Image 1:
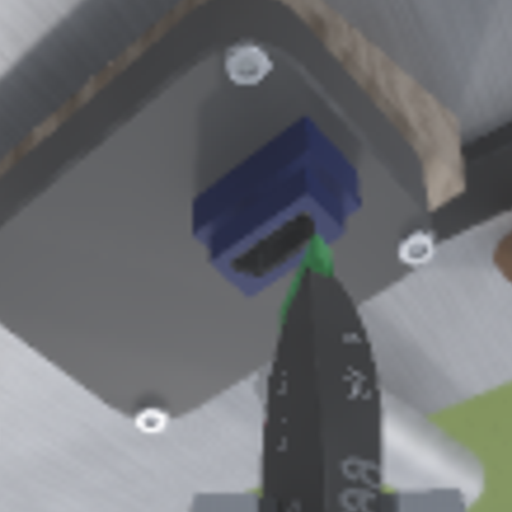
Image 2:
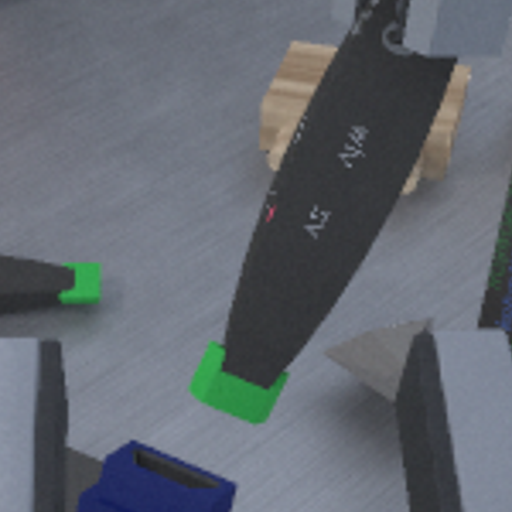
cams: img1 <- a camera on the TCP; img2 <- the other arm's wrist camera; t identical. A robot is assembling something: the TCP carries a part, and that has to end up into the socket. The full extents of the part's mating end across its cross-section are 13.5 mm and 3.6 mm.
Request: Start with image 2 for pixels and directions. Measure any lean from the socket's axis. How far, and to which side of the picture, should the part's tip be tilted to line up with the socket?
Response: 12° to the right
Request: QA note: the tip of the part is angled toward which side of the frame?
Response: Left
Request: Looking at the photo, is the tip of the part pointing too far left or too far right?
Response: It's pointing too far left.
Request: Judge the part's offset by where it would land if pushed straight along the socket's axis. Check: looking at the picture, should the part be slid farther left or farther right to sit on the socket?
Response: Farther left
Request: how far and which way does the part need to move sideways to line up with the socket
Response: 6.4 mm left
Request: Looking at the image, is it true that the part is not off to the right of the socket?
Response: No
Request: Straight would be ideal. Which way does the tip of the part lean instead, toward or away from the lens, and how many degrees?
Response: Toward the lens, 8°
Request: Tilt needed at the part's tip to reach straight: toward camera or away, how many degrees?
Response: Away, 8°
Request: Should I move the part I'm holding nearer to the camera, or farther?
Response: I should move it farther.
